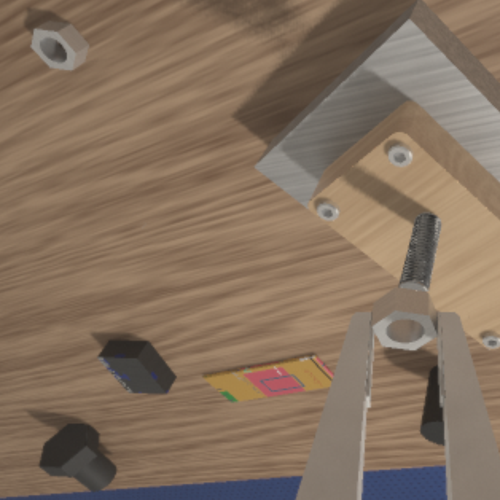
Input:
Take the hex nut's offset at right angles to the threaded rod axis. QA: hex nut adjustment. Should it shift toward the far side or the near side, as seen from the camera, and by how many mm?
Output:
Far side, 7.3 mm
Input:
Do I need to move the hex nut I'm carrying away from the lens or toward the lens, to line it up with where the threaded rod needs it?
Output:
I need to move it away from the lens.
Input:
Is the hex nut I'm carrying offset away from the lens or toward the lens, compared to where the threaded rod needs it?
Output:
It's offset toward the lens.
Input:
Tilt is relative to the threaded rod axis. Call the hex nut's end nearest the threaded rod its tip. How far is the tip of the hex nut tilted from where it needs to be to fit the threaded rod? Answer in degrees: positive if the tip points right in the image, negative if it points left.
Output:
-10°
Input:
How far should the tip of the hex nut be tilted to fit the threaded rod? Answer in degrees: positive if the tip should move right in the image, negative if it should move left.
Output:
+10°
